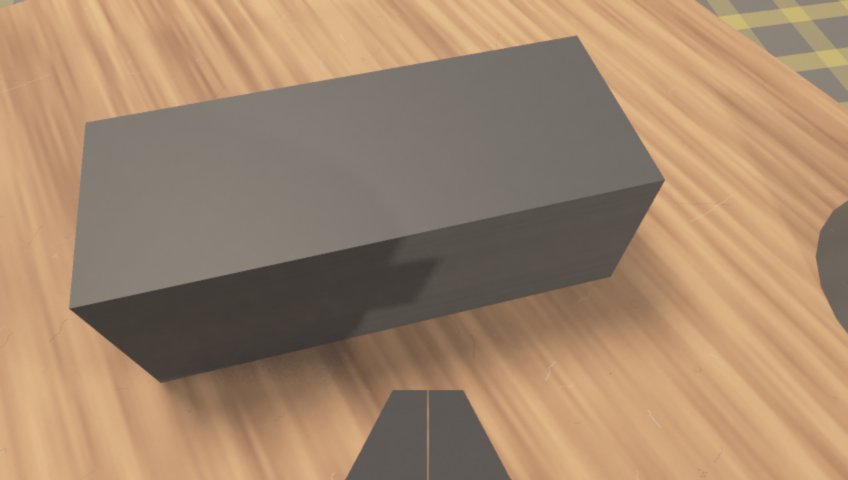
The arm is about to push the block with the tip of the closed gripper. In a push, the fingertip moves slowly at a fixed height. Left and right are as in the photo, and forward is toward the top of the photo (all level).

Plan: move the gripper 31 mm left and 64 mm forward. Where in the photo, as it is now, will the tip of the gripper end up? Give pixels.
(312, 178)

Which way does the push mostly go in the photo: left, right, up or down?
up

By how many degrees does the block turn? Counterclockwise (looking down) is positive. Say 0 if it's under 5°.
-26
